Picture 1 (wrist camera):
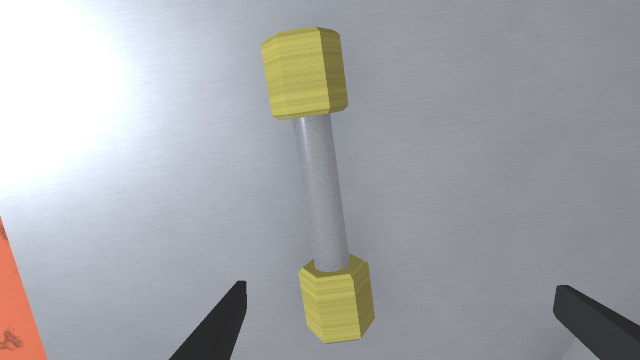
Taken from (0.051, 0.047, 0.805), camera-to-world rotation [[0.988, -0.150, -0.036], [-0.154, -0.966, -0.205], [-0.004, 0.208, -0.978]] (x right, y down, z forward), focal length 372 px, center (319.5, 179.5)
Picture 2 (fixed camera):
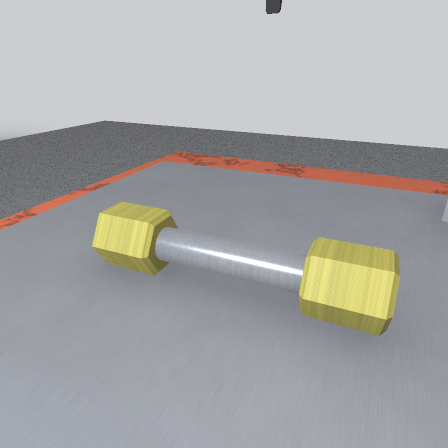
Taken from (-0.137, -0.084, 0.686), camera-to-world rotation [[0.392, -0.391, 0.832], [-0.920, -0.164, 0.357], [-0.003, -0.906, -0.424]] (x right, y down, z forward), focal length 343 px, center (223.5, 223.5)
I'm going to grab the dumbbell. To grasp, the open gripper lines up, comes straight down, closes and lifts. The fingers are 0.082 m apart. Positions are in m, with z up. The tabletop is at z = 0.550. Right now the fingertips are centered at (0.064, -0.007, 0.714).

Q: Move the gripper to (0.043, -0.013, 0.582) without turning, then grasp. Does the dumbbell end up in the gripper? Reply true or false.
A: false

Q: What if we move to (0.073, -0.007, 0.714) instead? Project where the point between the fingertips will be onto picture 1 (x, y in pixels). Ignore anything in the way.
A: (432, 291)
